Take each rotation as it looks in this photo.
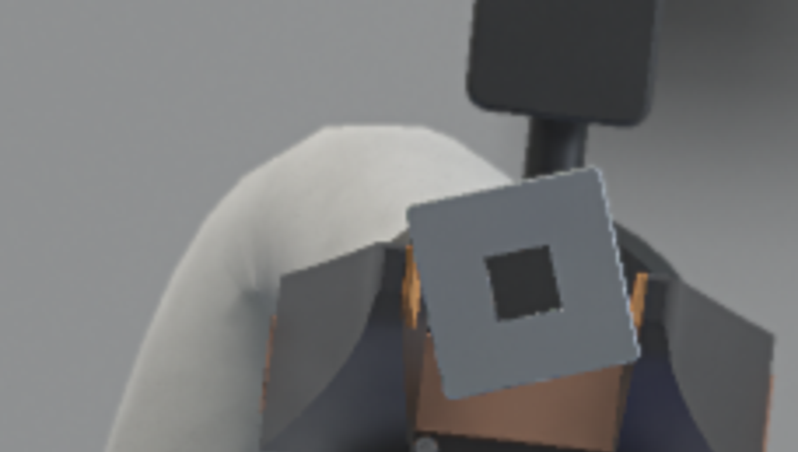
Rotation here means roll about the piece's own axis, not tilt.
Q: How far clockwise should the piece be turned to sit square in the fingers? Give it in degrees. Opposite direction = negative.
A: +19
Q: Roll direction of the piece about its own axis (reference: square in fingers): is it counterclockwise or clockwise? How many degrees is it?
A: Counterclockwise, 19°
